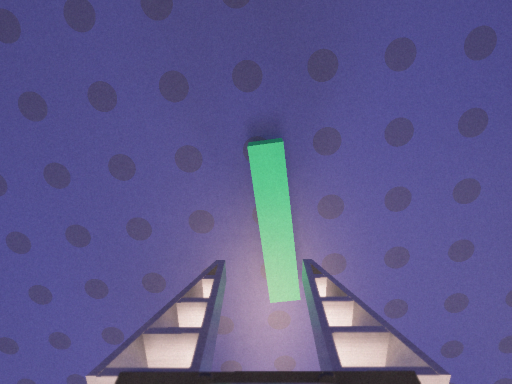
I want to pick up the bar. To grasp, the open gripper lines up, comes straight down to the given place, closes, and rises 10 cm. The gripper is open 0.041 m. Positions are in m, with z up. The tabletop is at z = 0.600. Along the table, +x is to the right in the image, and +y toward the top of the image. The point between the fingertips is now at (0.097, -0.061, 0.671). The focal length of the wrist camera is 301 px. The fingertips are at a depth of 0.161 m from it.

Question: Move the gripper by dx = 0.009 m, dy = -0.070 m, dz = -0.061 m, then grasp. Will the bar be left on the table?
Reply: Yes.

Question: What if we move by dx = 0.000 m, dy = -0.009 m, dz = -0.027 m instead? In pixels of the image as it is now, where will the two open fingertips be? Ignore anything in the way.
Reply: (231, 258) and (296, 257)

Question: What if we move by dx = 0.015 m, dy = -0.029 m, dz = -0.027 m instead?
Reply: (254, 285) and (317, 285)

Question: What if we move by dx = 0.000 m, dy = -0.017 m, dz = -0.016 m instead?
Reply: (229, 278) and (297, 278)

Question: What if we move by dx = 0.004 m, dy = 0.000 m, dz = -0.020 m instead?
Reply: (236, 251) and (305, 250)

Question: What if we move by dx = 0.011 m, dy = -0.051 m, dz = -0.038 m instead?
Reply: (249, 302) and (307, 301)

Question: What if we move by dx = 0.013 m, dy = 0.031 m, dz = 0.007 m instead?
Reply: (248, 222) and (334, 221)

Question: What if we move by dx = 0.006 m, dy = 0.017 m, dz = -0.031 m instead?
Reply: (240, 219) and (306, 218)
